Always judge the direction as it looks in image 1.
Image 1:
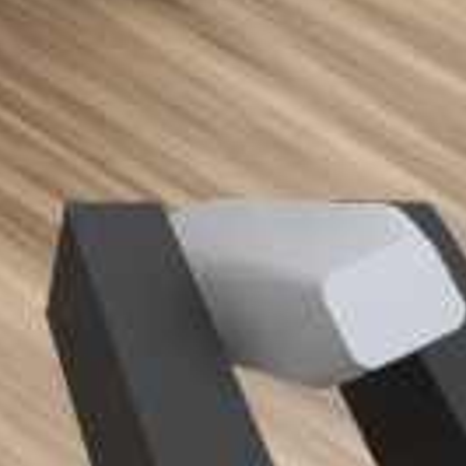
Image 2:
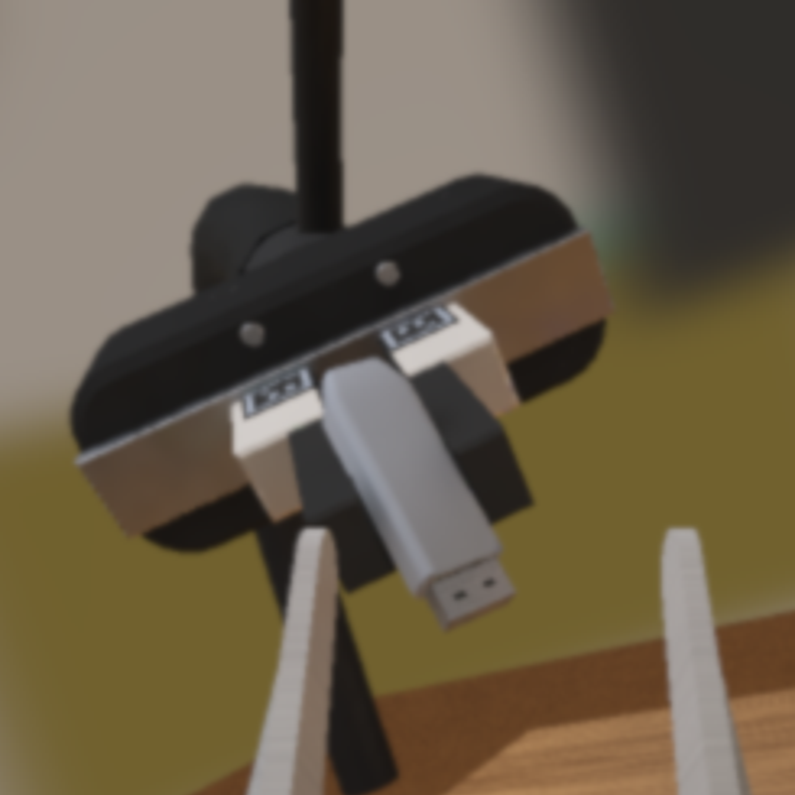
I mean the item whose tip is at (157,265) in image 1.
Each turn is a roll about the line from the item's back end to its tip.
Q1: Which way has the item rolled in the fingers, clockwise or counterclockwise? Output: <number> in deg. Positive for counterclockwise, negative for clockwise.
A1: +22
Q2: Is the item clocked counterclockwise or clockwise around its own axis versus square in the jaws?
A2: Counterclockwise
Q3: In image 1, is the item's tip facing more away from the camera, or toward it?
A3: Away
